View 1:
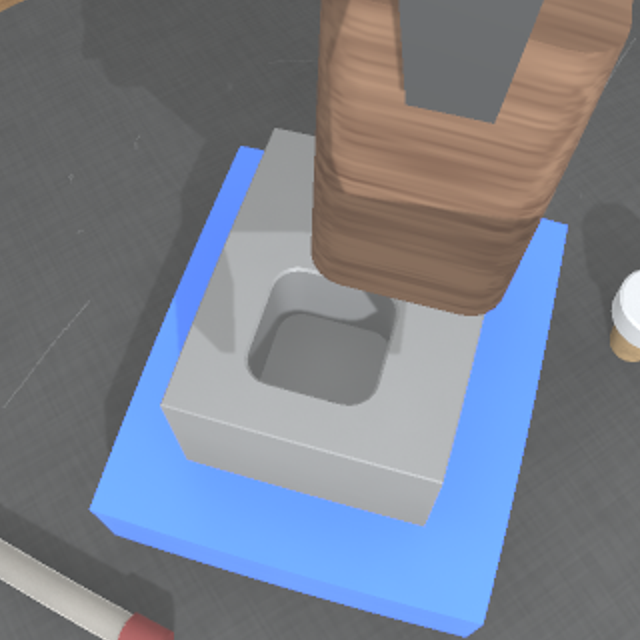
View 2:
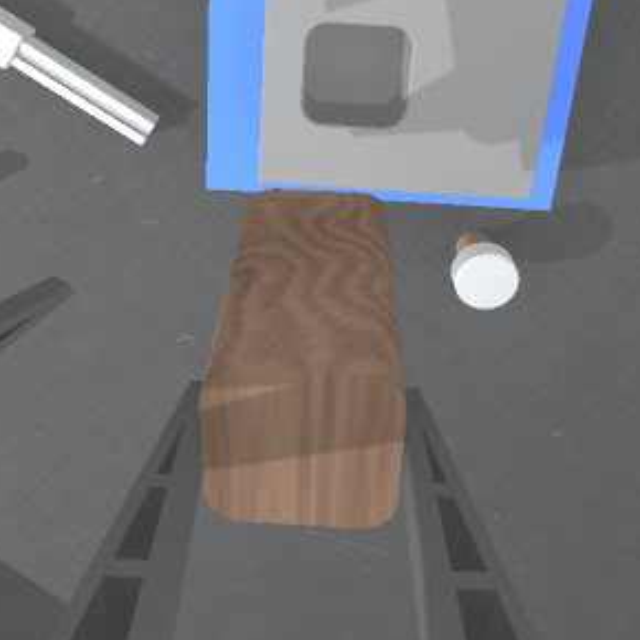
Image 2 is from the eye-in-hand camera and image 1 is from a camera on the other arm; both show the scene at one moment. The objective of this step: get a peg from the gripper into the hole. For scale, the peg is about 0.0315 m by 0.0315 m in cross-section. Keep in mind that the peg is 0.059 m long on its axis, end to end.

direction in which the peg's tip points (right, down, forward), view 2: [0.06, -0.41, 0.91]
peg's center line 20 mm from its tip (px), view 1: (439, 143)
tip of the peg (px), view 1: (420, 216)
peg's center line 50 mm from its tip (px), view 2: (304, 410)
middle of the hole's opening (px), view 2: (357, 77)
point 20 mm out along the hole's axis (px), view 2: (360, 96)
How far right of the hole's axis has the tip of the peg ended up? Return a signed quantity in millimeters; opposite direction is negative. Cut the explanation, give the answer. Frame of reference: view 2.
-14.0
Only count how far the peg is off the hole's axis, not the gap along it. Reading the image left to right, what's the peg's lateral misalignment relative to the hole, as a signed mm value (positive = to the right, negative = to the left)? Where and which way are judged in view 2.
-14.0 mm
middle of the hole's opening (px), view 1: (322, 333)
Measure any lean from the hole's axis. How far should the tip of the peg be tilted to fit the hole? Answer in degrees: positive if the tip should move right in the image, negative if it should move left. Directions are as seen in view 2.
-2°
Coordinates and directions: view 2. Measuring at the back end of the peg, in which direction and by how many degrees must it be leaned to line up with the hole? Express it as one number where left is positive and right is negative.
-2°
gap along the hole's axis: 75.1 mm
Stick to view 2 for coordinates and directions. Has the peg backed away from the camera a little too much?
Yes
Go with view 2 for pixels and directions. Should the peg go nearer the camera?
Yes
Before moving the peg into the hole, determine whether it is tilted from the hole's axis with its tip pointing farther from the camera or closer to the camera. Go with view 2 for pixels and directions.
closer
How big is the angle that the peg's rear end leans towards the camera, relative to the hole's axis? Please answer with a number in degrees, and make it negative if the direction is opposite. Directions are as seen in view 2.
-3
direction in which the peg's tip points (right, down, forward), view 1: [-0.05, 0.34, 0.94]
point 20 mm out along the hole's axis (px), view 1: (321, 294)
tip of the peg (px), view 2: (316, 251)
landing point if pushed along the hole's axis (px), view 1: (391, 394)
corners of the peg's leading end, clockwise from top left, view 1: (349, 122), (526, 166), (499, 325), (301, 275)
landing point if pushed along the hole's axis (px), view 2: (316, 137)
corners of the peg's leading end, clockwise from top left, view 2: (247, 187), (389, 193), (380, 312), (248, 305)
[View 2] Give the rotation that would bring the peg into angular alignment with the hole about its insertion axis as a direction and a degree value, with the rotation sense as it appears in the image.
clockwise 2 deg
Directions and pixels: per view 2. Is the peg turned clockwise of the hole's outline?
No.
